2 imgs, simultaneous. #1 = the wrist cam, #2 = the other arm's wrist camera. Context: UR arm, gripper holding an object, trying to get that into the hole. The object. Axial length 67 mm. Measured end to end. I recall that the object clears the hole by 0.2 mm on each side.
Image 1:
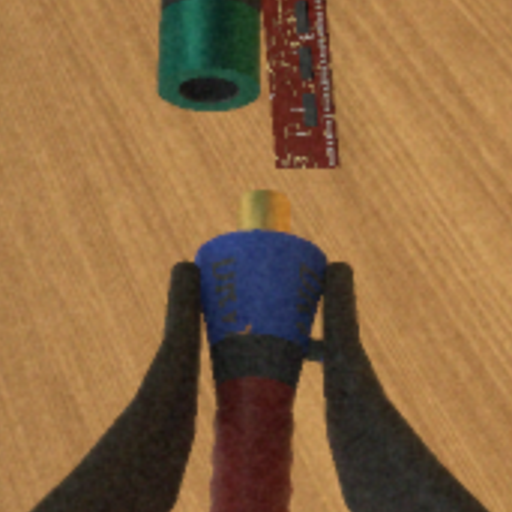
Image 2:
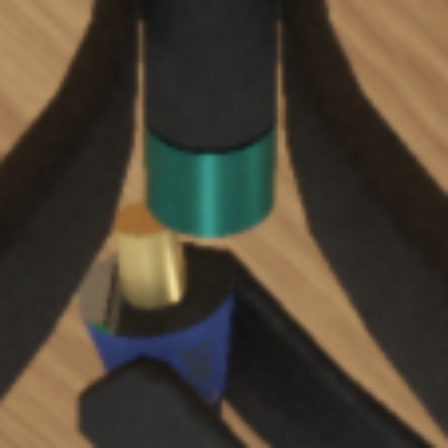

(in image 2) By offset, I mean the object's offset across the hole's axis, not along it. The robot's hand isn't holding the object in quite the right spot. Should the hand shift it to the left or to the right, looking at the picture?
It should shift it to the right.

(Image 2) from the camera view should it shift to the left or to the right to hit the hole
to the right

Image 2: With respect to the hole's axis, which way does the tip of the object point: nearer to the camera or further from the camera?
Further

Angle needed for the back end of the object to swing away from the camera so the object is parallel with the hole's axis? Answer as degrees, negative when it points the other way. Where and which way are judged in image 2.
5

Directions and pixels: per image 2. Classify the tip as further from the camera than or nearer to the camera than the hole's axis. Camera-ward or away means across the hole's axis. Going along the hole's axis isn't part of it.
Further

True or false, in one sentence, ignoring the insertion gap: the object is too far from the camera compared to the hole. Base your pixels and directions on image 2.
True, it is too far from the camera.

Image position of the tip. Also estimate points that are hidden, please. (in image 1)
[264, 202]

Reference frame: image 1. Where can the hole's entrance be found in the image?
[208, 90]

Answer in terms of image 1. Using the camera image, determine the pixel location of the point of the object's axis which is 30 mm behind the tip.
[251, 465]

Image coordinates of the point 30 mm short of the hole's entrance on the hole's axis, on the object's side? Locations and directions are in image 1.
[202, 364]

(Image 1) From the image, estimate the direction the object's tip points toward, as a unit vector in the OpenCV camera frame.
[0.03, -0.80, 0.59]

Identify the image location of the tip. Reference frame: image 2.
[143, 218]

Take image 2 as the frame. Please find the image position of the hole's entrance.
[210, 194]

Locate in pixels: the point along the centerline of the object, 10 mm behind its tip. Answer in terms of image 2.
[158, 312]

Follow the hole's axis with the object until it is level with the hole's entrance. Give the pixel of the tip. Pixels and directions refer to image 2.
[142, 131]

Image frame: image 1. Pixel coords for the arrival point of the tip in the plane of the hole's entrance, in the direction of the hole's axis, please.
[264, 123]
